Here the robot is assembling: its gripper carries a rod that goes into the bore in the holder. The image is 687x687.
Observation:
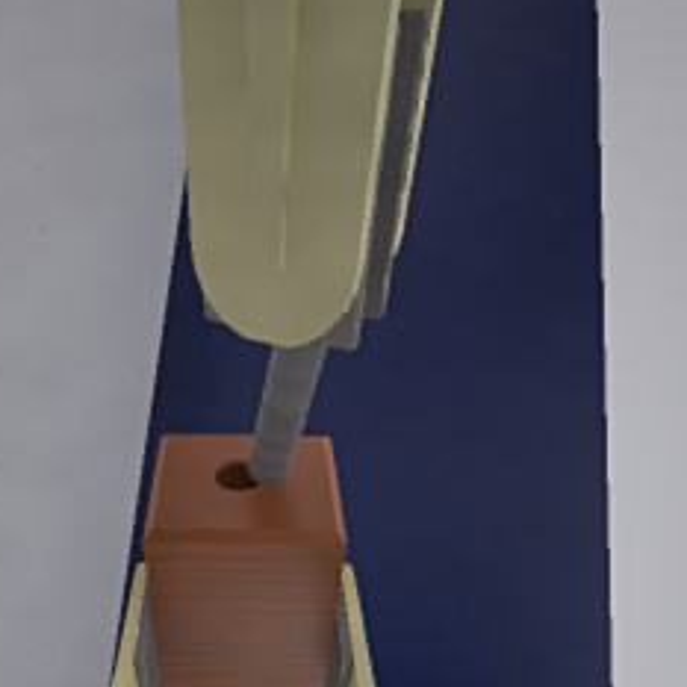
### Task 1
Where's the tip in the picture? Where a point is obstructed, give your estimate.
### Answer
(267, 471)
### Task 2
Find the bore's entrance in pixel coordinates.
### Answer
(238, 474)
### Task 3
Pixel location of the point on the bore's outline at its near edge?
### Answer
(237, 488)
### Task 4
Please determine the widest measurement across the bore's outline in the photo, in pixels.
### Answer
46 px
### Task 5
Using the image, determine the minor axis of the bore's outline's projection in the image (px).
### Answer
27 px
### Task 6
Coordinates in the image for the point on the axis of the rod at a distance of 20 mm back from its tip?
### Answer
(293, 373)
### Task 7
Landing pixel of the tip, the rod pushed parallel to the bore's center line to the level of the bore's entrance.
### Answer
(267, 482)
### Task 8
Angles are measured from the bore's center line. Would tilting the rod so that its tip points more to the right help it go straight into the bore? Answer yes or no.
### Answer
yes
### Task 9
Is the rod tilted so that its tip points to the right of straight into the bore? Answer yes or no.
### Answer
no
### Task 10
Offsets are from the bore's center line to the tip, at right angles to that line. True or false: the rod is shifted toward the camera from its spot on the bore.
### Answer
True
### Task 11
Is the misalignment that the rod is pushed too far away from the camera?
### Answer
No
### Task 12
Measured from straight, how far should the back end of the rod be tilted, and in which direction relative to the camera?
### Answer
16°, away from the camera
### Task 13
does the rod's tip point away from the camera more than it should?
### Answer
yes
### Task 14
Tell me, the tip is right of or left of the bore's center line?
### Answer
right
